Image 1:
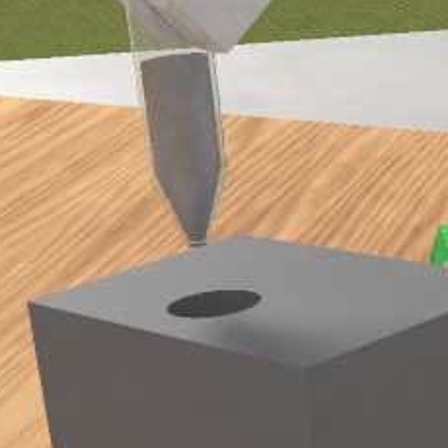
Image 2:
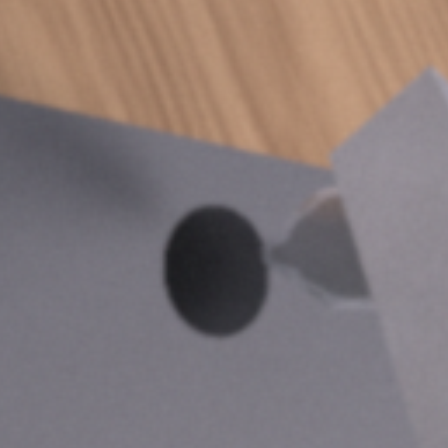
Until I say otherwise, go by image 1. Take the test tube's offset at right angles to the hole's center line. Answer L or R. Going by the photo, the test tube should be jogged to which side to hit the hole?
R

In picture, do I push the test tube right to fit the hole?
Yes

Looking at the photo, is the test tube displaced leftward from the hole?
Yes

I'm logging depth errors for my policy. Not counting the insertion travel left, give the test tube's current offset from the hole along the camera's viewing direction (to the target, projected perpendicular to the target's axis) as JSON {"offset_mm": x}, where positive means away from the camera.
{"offset_mm": -0.6}

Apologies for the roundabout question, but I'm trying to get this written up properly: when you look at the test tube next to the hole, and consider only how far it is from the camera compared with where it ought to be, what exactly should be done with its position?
Move it farther from the camera
